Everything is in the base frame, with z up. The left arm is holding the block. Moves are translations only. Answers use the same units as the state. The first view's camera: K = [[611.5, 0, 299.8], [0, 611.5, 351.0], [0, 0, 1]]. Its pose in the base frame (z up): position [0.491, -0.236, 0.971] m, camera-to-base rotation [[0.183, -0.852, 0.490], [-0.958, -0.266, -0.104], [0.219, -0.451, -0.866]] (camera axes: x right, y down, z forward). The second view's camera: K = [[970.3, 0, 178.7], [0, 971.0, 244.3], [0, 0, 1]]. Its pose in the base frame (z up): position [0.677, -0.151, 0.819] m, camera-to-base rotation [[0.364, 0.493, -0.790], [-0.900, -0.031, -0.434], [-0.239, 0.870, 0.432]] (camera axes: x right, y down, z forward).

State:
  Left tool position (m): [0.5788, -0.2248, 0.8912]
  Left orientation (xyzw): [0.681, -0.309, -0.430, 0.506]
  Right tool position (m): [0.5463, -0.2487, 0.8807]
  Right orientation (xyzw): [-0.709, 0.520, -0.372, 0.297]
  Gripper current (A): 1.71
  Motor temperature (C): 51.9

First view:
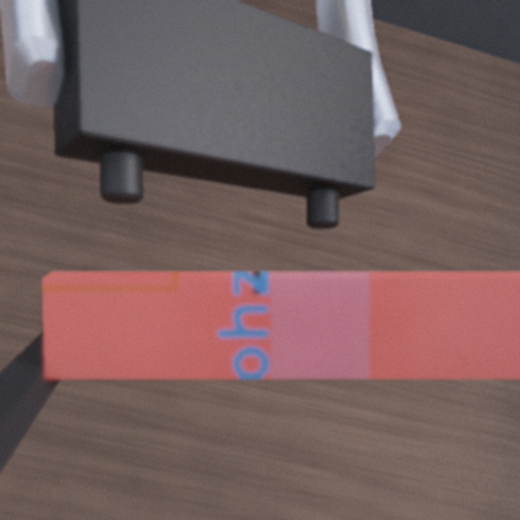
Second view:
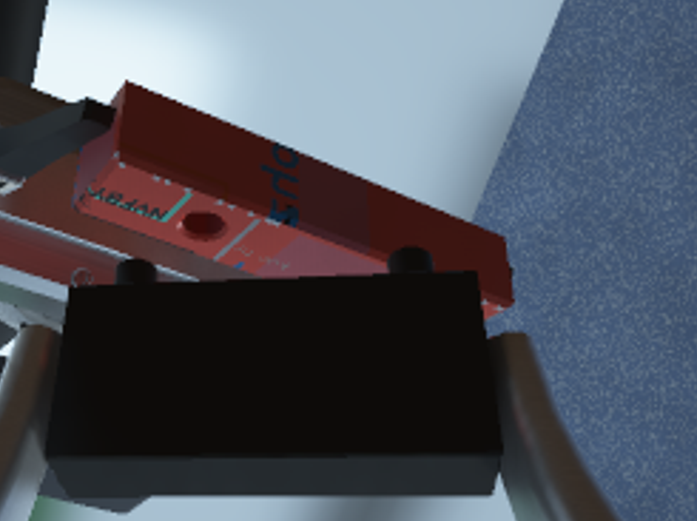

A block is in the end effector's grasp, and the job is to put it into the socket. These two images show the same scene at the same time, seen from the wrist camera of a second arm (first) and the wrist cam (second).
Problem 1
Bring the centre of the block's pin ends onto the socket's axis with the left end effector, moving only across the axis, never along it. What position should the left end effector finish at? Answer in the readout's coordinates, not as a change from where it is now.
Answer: [0.5750, -0.2384, 0.9049]
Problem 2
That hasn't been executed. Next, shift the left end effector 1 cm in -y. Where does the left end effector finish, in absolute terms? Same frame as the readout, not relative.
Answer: [0.5788, -0.2348, 0.8912]
